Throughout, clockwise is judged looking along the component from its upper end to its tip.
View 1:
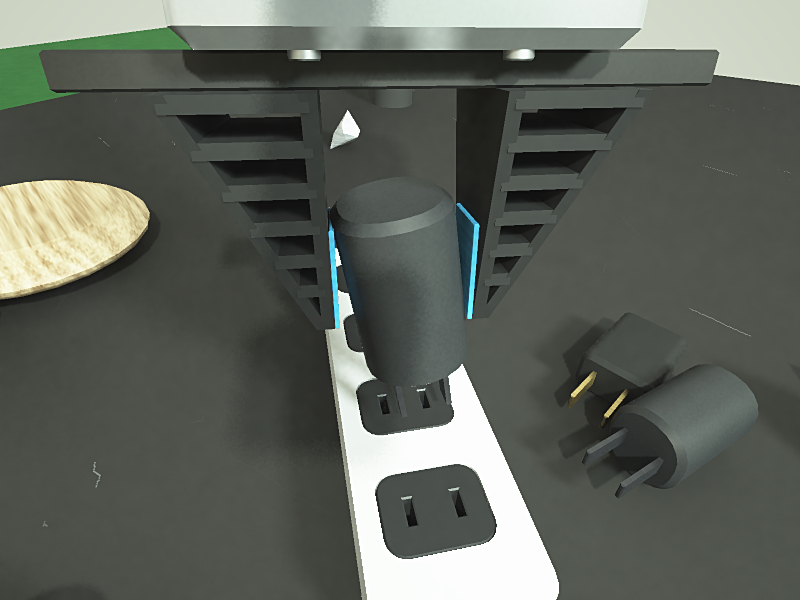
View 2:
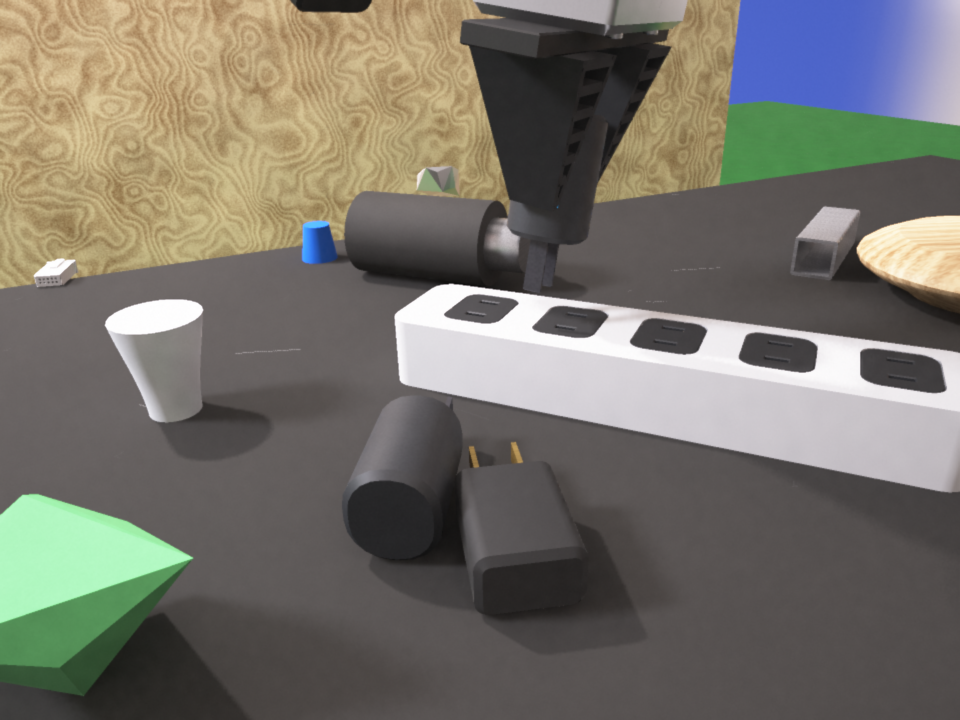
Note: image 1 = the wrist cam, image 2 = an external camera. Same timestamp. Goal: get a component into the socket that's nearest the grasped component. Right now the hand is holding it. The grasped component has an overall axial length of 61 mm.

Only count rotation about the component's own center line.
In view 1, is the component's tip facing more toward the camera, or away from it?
away
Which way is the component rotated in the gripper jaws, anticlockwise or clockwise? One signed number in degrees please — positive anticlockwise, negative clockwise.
+5
